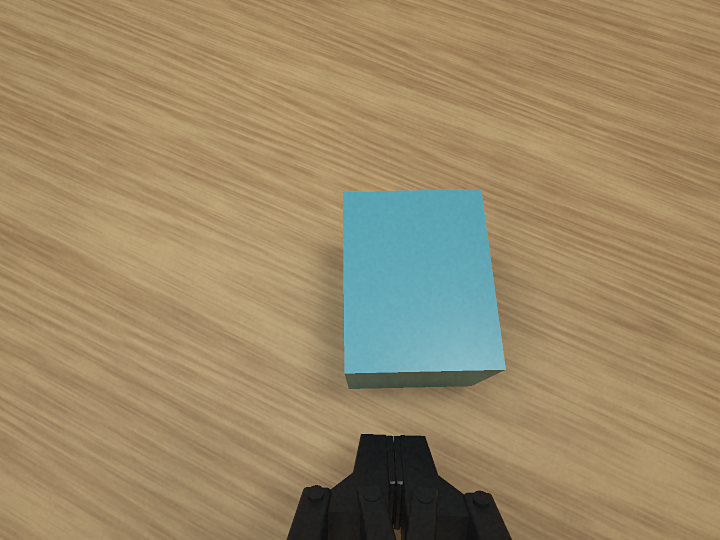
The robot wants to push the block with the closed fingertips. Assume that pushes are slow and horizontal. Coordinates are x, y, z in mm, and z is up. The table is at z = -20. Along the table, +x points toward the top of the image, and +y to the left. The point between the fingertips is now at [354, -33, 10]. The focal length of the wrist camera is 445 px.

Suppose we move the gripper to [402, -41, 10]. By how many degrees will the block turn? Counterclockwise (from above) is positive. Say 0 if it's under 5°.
0
